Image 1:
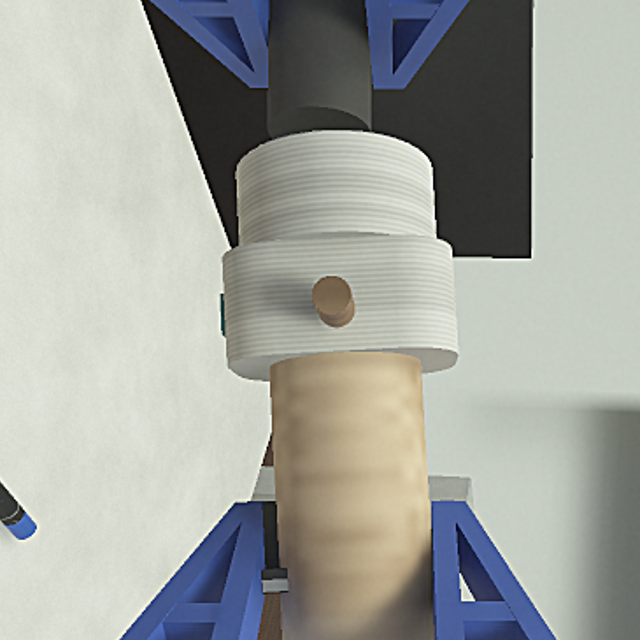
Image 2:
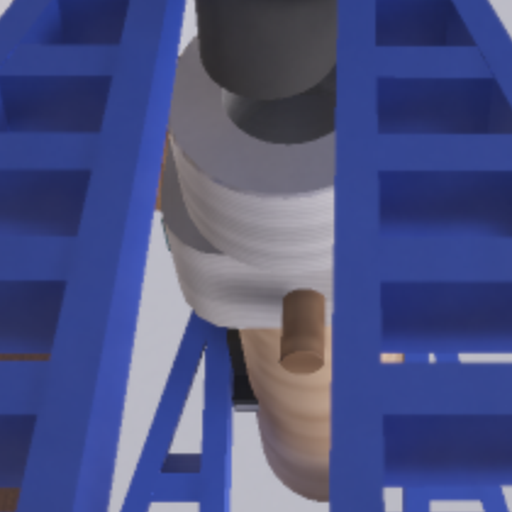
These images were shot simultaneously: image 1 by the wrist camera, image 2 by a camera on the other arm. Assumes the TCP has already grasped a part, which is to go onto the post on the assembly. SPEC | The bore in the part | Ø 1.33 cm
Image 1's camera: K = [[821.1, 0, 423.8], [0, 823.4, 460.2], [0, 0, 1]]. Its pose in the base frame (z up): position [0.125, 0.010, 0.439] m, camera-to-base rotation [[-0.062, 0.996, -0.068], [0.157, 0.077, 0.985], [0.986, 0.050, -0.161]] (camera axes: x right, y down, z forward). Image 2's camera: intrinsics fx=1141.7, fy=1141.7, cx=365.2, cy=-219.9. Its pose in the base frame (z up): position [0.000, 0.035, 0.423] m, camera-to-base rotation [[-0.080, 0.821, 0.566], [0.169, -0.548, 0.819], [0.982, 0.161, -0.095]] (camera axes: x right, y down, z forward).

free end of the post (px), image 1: (319, 132)
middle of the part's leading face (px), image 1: (335, 173)
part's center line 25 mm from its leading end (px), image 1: (346, 374)
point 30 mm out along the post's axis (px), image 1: (317, 372)
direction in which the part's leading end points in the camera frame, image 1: [-0.06, -1.00, 0.05]
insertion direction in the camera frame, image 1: [0.00, -1.00, 0.08]
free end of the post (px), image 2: (269, 44)
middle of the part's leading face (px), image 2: (293, 84)
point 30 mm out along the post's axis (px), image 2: (279, 244)
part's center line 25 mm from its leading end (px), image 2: (311, 240)
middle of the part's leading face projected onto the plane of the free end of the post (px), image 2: (292, 45)
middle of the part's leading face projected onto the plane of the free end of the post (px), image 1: (335, 132)

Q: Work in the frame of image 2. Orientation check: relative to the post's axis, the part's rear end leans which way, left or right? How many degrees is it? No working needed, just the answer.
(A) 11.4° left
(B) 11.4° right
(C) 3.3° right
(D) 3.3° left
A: C

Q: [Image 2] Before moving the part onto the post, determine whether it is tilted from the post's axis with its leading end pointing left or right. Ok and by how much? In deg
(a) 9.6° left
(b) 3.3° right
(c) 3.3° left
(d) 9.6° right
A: c

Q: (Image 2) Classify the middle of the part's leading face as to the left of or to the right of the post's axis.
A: right

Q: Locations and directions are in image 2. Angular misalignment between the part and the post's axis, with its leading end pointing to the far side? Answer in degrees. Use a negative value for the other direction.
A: -1.2
